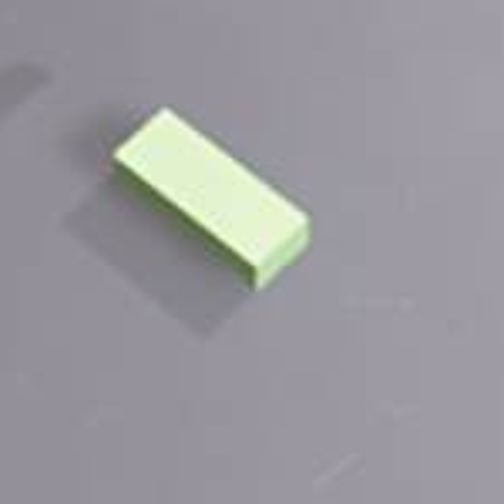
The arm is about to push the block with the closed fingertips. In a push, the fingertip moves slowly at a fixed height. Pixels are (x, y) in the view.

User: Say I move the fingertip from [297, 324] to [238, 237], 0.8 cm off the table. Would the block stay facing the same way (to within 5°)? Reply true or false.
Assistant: true
